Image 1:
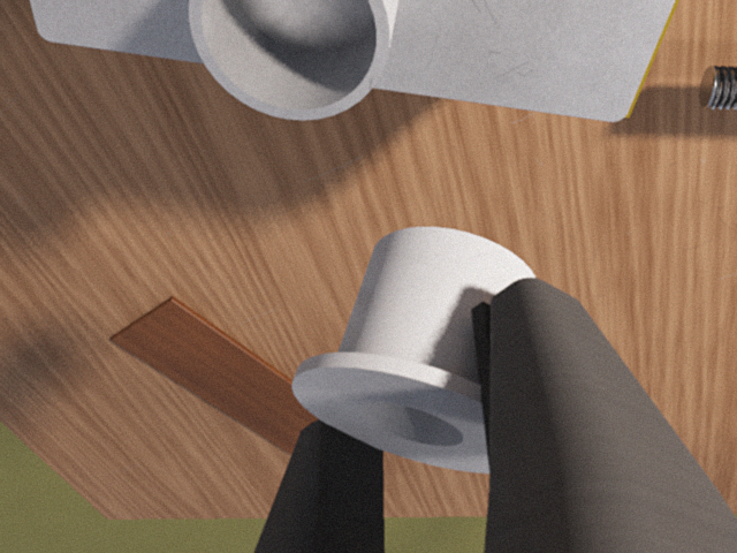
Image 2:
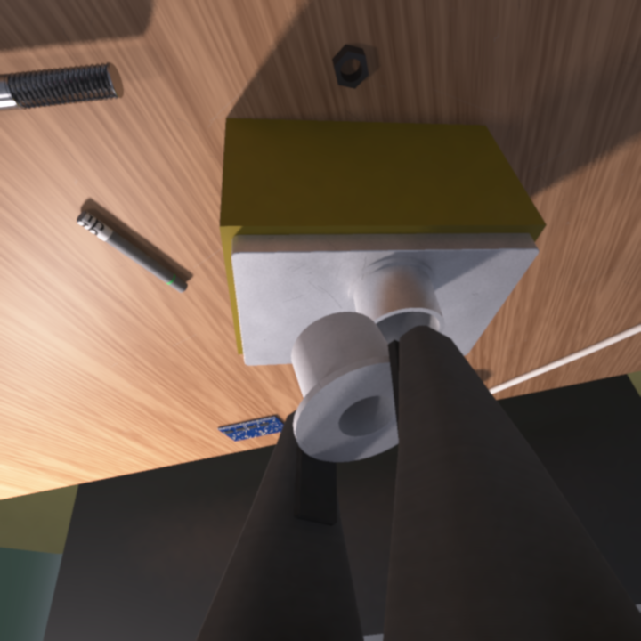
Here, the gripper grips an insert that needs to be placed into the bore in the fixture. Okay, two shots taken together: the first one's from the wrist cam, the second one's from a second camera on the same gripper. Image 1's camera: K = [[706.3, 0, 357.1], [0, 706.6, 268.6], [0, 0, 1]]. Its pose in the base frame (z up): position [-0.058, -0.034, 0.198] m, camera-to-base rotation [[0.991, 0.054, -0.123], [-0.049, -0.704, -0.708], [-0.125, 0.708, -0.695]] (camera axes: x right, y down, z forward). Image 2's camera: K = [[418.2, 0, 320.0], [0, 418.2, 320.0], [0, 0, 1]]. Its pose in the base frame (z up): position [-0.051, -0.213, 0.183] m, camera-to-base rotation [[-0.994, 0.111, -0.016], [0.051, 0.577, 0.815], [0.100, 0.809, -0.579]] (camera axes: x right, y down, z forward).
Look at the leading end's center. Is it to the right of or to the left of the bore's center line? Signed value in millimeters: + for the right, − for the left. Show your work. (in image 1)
Leading end at x=452, y=276, bore at x=288, y=33
Gap along the axis ≈ 20.9 mm
Pushed straight in, it lands at x=456, y=190
Its miss has a component of 192.7 px to the right
Scale that way ≈ 6.16 px/mm
Offset = 192.7 / 6.16 = 31.3 mm
=> 31.3
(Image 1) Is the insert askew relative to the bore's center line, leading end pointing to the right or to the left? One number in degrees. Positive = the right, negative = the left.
8
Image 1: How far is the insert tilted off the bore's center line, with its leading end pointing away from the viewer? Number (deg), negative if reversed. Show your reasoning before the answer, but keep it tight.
Leading end at x=452, y=276
20 mm back along its center line: x=419, y=396
If it were straight, that would be at x=448, y=383
The difference has a component of 23.7 px away from the viewer
At about 4.35 px/mm, that's 23.7 / 4.35 = 5.4 mm
Its tail end leans asin(5.4 / 20) = 16° that way, so its leading end points toward the viewer
=> -16
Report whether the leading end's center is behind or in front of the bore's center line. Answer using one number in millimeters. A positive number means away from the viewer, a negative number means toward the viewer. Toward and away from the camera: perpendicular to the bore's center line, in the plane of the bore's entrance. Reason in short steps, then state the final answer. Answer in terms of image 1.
Image 1: leading end at x=452, y=276, bore at x=288, y=33
Image 2: leading end at x=336, y=348, bore at x=402, y=333
Let g be the gap along the axis, d the offset away from image 1's camera, and s the offset to the right in image 1
s ≈ 31.3 mm
In image 1 it looks 22.4 mm out along the axis: 0.5 g + 0.83 d - 0.24 s = 22.4
In image 2 it looks -0.2 mm out along the axis: 0.85 g - 0.48 d - 0.22 s = -0.2
Solving: g = 21.1 mm, d = 23.4 mm
=> 23.4
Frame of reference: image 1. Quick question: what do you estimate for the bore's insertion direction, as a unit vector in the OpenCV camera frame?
[0.13, -0.71, 0.70]
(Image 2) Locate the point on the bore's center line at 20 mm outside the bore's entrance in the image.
x=415, y=382
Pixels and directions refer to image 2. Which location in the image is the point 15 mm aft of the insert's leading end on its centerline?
x=354, y=387
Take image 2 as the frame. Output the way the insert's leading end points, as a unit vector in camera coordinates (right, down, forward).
[-0.27, -0.61, 0.75]
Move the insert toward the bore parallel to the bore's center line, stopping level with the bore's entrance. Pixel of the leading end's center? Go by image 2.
x=328, y=291
